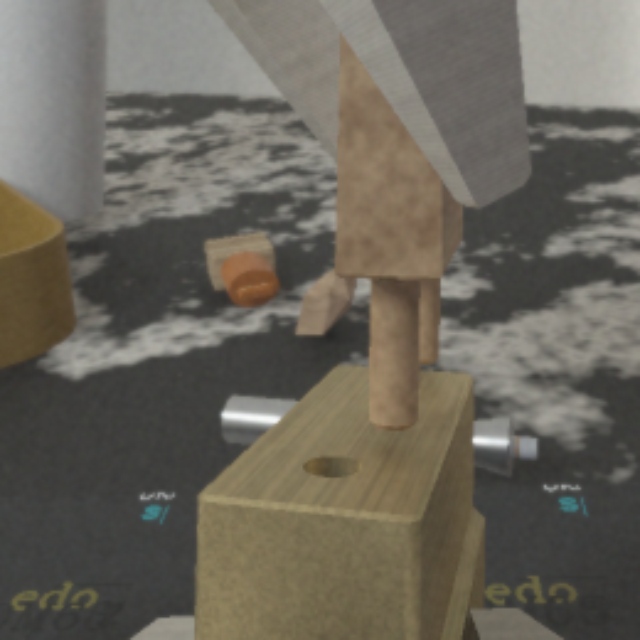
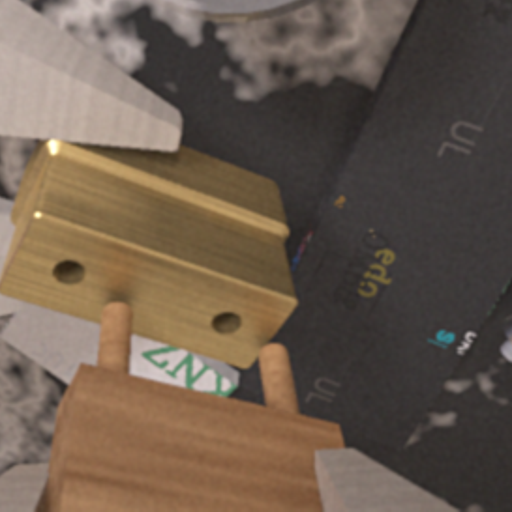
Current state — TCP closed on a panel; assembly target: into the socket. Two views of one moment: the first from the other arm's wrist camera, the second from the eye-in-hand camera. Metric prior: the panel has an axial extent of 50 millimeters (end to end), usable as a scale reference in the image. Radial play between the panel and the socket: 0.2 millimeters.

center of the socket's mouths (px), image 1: x=366, y=420
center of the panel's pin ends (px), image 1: x=408, y=388
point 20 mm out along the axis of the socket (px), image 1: x=369, y=230
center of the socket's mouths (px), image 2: x=150, y=298
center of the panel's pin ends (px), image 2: x=197, y=331
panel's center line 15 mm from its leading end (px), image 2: x=201, y=412
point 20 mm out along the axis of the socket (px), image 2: x=147, y=408
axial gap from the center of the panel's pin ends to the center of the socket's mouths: 1.0 mm
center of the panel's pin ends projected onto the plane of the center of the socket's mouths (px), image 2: x=197, y=326
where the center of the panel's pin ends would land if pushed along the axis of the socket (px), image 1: x=408, y=397
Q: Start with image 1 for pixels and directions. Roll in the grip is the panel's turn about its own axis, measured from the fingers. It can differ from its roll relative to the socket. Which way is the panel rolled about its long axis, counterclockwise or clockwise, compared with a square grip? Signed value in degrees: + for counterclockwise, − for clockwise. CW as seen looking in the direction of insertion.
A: -23
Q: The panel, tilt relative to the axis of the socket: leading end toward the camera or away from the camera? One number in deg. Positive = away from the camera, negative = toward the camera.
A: 0
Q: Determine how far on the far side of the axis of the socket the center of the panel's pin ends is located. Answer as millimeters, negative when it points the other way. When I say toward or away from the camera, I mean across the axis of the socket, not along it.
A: +9.4
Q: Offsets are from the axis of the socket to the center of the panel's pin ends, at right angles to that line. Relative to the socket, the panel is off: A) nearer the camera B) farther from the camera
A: B
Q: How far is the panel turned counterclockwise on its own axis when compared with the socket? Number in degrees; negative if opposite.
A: +3
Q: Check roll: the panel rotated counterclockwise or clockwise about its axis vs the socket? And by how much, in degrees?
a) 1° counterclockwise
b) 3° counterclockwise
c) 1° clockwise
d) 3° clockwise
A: b
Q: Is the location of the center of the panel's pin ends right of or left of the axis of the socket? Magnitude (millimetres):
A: right, 4.7 mm
